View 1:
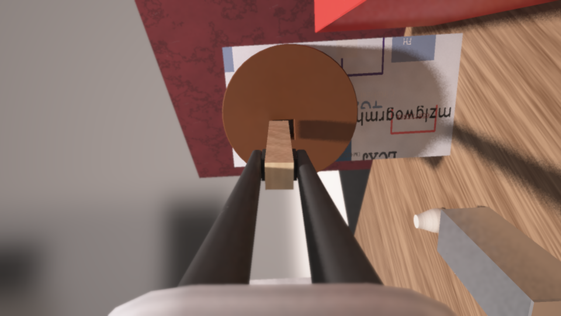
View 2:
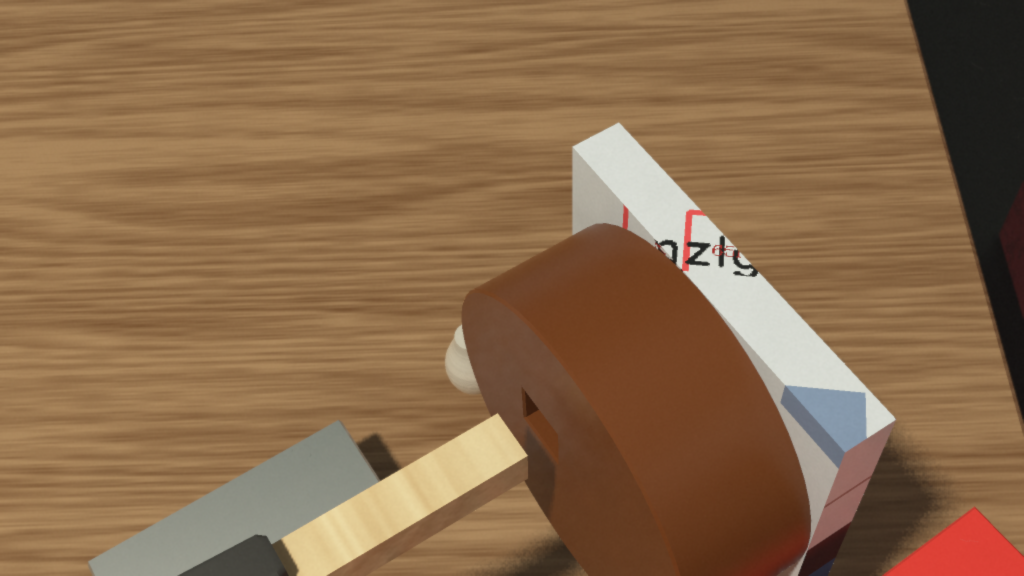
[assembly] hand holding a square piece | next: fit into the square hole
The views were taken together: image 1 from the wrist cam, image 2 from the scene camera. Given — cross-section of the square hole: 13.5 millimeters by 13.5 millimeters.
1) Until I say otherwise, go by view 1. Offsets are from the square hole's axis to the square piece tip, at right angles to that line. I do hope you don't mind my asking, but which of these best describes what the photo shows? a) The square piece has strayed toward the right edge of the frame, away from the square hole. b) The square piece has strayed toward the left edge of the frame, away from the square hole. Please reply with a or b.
b
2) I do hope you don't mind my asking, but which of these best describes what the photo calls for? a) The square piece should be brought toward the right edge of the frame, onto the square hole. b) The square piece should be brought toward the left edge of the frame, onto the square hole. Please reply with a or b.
a
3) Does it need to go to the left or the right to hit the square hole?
right
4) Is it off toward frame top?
Yes
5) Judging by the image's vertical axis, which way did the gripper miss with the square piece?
Up
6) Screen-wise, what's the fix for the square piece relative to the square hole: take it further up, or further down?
Take it further down on the screen.
